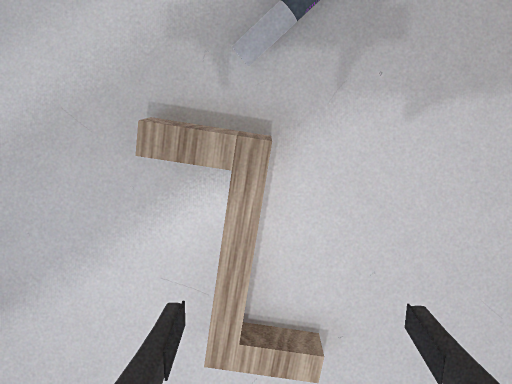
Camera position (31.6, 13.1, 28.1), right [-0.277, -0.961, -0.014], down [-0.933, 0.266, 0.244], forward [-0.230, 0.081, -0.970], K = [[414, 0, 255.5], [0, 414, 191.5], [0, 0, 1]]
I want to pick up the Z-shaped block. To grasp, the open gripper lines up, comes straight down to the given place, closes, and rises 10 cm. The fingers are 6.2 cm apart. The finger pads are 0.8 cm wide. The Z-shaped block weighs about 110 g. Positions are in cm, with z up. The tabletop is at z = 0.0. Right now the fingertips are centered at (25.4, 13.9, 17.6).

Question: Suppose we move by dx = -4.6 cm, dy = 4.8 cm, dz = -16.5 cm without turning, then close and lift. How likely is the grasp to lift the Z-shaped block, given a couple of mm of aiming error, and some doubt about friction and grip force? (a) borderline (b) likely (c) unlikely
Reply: b

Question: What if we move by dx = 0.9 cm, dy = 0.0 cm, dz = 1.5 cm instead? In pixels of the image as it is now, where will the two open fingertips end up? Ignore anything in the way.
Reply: (162, 310) and (418, 314)

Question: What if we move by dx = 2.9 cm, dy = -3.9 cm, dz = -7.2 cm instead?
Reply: (281, 143) and (426, 144)

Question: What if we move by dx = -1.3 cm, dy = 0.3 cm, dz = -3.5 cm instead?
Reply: (206, 293) and (372, 295)

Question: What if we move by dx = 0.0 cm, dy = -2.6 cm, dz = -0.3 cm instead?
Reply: (274, 284) and (493, 287)

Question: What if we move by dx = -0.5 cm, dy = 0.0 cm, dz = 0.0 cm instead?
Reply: (190, 327) and (408, 330)

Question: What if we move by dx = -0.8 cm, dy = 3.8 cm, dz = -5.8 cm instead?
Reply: (131, 278) and (275, 280)
